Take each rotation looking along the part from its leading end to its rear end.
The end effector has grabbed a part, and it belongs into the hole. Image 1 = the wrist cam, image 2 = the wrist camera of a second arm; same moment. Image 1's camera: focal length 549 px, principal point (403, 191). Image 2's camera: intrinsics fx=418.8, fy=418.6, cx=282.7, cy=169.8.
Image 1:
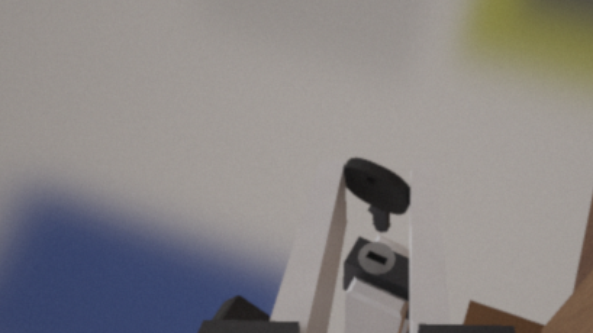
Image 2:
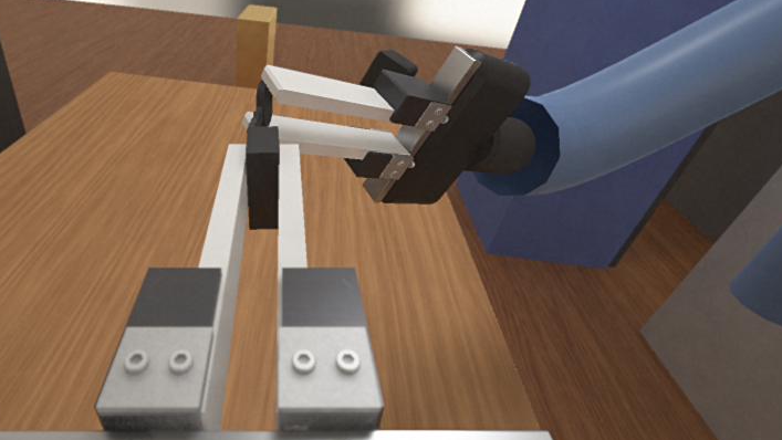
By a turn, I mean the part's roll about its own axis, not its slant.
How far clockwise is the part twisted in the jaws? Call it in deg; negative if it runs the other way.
-26
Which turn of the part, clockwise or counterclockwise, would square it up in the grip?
clockwise
